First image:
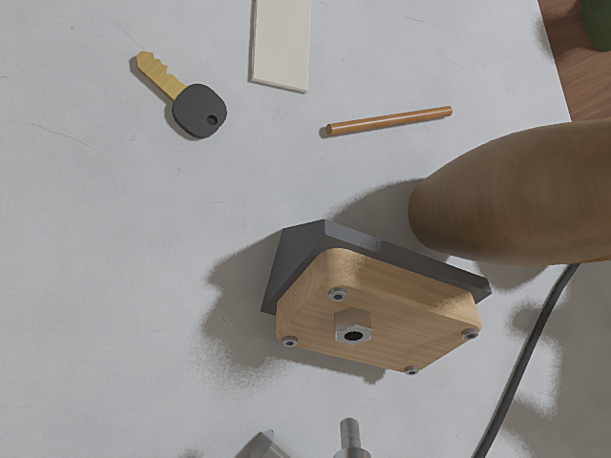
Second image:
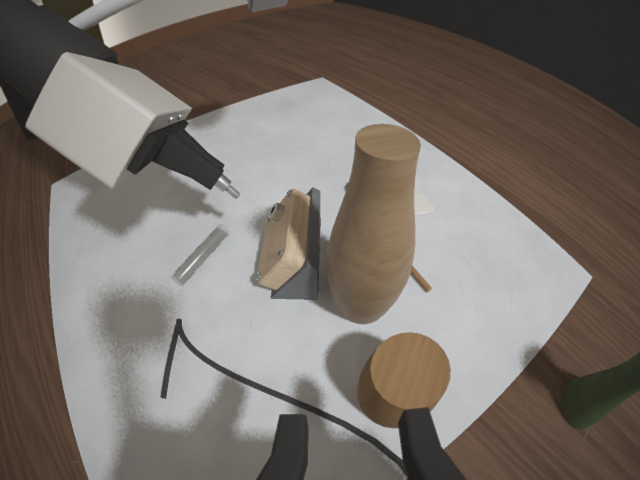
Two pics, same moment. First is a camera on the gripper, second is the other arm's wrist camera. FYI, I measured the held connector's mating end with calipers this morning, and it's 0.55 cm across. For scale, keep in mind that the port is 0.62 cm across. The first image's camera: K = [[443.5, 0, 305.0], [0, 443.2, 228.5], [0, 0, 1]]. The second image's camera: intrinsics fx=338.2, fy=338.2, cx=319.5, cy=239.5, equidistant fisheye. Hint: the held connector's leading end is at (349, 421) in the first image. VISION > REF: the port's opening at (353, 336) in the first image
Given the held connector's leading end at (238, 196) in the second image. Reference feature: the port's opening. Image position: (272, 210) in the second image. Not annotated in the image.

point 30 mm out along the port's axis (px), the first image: (363, 433)
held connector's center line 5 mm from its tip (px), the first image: (350, 437)
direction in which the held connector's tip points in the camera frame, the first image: [0.00, -0.53, 0.85]
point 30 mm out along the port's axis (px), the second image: (234, 192)
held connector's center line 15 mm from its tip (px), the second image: (222, 183)
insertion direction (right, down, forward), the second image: [0.83, 0.37, 0.41]
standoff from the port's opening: 26.0 mm
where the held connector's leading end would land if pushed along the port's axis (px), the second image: (270, 211)
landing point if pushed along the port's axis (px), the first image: (341, 340)

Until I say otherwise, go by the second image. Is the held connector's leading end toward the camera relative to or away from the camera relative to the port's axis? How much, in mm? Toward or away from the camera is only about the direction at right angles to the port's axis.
away, 4.1 mm

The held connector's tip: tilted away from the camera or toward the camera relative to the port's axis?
away

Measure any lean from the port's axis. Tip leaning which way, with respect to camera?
Away from the camera.

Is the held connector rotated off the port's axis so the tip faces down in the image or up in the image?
down

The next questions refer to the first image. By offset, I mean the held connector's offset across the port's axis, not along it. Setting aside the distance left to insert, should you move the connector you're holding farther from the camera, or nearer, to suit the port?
Nearer

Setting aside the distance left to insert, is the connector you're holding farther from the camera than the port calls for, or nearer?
Farther
